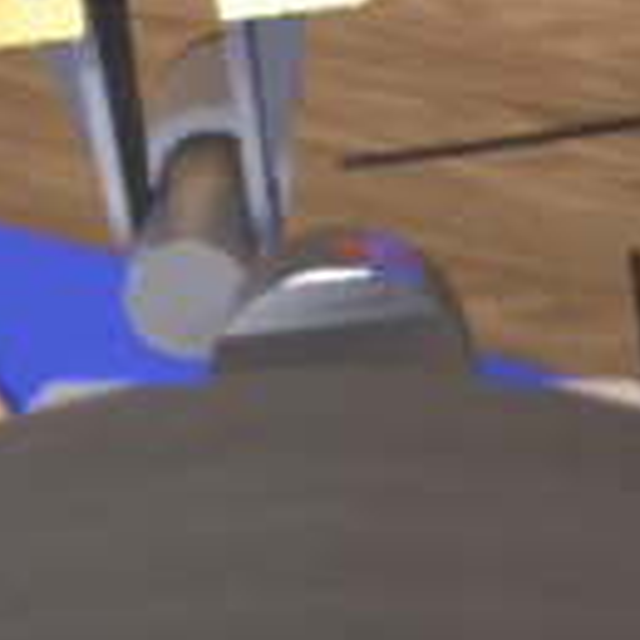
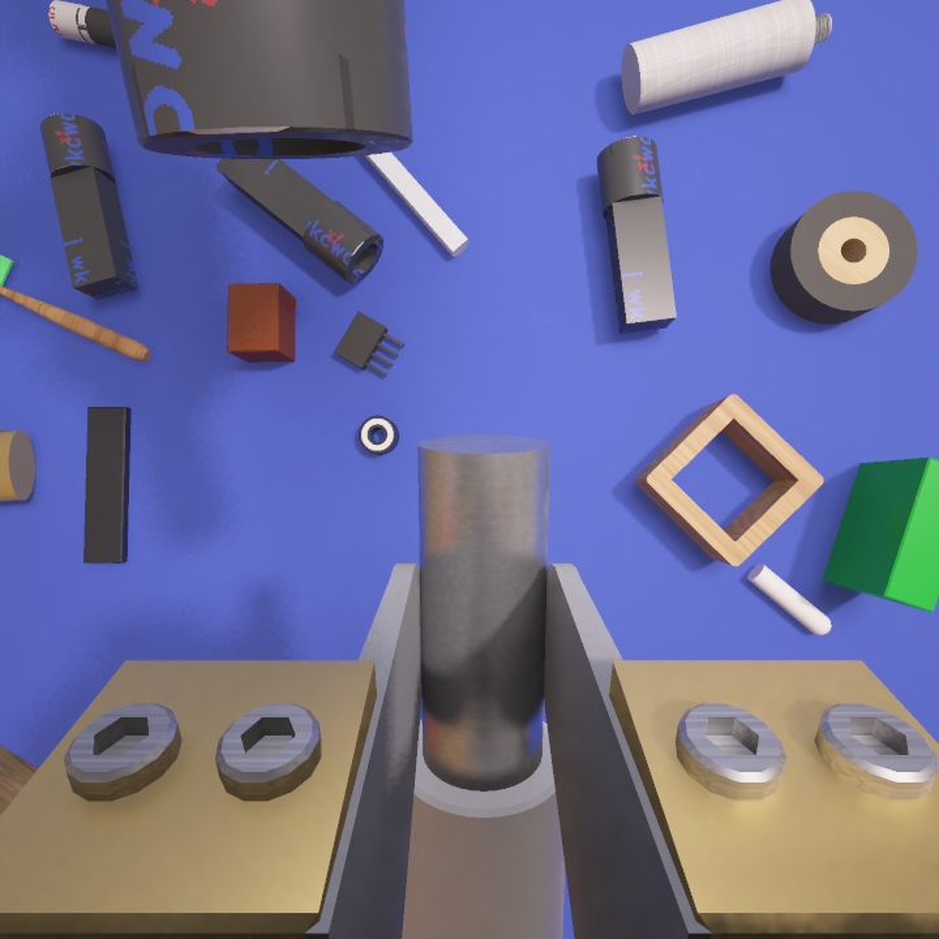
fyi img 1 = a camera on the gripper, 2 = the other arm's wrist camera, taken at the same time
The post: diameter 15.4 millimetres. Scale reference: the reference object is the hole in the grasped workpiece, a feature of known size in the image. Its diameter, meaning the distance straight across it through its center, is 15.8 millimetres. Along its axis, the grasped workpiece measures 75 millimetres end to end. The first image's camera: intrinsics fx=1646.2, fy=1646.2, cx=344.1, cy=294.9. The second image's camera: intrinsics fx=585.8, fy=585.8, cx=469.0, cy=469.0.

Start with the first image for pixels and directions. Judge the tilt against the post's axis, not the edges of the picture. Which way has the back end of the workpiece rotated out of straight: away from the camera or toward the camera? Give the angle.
Toward the camera, 13°
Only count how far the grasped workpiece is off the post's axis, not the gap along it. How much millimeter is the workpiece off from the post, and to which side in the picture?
17.4 mm to the right
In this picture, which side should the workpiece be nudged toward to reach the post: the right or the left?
It should be nudged toward the left.
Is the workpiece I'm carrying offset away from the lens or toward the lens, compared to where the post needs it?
It's offset toward the lens.
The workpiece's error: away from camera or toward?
Toward the camera.
